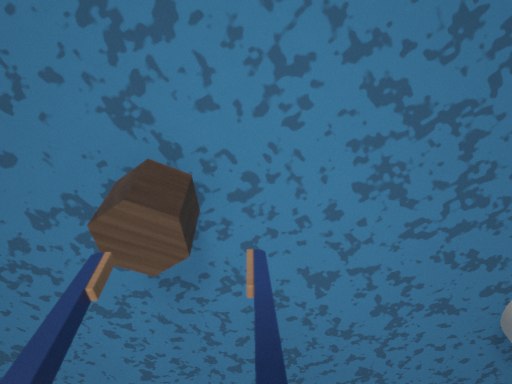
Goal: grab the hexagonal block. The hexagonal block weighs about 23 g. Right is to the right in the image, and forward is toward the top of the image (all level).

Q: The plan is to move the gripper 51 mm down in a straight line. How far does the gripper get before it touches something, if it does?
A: About 19 mm
